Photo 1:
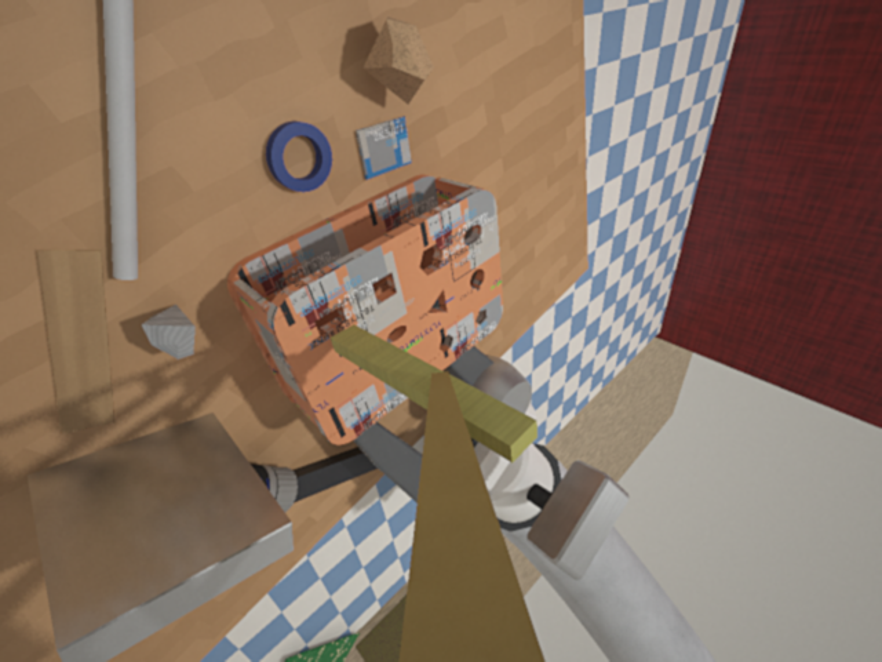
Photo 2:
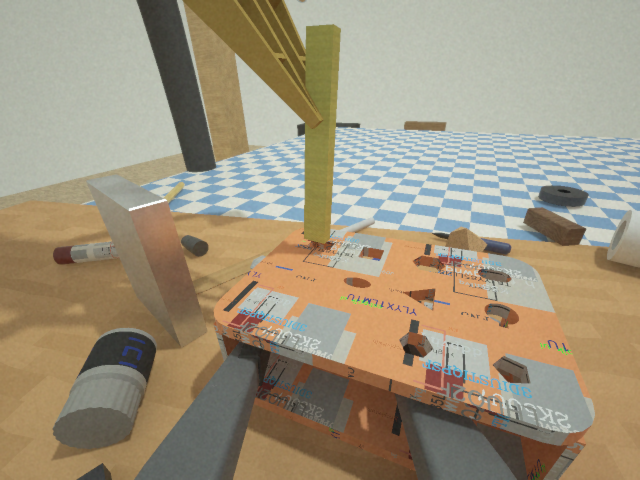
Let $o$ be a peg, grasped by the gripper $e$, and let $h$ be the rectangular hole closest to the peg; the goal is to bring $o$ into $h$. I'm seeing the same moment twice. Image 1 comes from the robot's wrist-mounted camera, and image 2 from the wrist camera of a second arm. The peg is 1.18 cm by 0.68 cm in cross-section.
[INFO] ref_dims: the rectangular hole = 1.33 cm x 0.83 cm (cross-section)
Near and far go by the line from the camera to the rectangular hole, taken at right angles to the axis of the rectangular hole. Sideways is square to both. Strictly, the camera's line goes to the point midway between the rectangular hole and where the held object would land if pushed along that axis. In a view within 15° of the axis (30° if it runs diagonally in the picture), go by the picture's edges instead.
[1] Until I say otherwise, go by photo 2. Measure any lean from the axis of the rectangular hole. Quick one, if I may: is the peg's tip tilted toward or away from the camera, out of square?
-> Toward
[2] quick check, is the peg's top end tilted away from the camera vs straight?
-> yes
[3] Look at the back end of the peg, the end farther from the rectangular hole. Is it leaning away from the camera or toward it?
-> Away
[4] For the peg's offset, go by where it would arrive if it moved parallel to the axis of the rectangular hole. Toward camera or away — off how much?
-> 5.4 mm toward the camera.
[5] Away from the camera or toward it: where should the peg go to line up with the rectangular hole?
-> Away from it
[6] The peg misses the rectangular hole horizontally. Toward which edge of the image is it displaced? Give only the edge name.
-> left
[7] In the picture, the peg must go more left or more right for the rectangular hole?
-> More right
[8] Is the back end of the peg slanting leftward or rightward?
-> It slants rightward.
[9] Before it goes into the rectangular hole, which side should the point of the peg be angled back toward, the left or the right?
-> It should be angled back toward the right.
